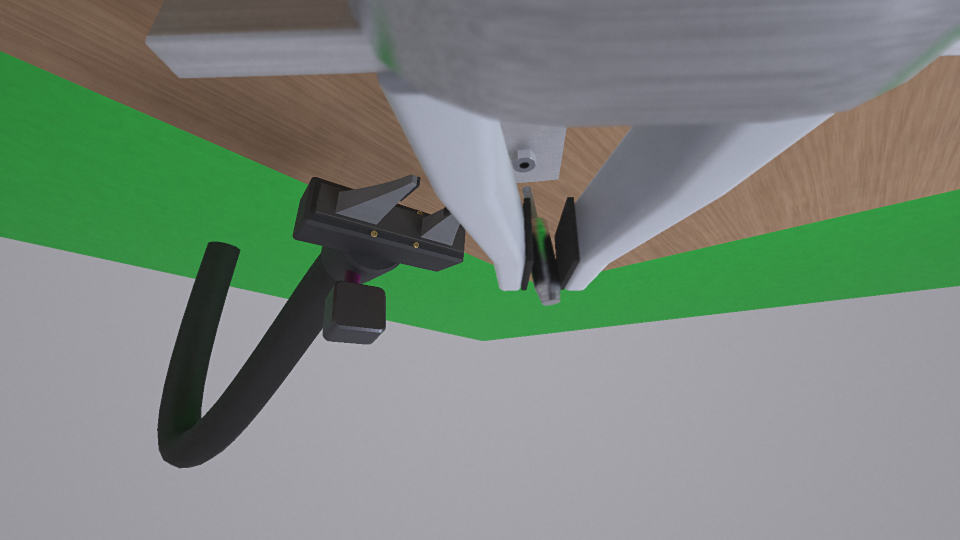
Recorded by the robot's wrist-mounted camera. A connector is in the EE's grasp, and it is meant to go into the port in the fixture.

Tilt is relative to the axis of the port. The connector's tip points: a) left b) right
a
